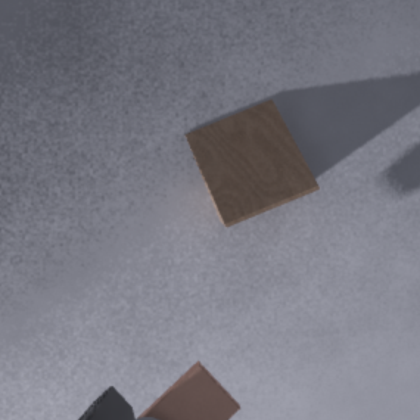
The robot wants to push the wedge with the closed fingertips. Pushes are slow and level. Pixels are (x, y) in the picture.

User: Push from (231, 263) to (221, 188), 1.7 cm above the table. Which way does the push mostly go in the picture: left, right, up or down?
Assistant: up

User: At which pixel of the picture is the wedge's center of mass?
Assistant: (253, 173)

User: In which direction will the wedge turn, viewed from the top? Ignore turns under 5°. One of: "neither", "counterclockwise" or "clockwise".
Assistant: clockwise
